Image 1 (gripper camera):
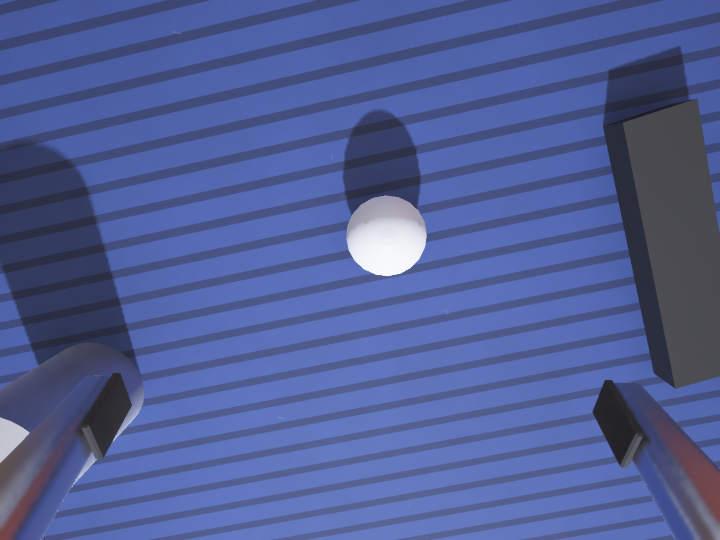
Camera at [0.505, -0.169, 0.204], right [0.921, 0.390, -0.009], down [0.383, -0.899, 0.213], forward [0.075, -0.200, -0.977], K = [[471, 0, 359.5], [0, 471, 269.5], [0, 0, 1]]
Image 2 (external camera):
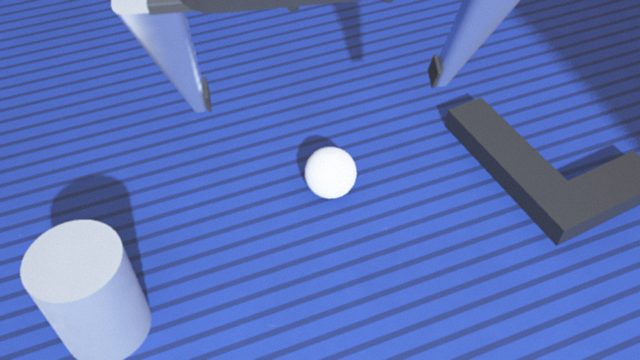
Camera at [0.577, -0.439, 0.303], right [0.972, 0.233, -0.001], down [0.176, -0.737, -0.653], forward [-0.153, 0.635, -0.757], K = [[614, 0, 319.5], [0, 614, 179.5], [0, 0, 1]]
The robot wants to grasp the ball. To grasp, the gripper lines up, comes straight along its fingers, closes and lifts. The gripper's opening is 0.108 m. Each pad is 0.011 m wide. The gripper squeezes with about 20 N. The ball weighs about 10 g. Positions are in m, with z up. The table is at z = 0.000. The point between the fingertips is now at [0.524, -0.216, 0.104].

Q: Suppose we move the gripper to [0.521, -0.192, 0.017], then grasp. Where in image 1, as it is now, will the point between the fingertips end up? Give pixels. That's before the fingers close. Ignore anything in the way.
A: [379, 238]

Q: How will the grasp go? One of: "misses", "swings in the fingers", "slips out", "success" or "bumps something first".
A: success
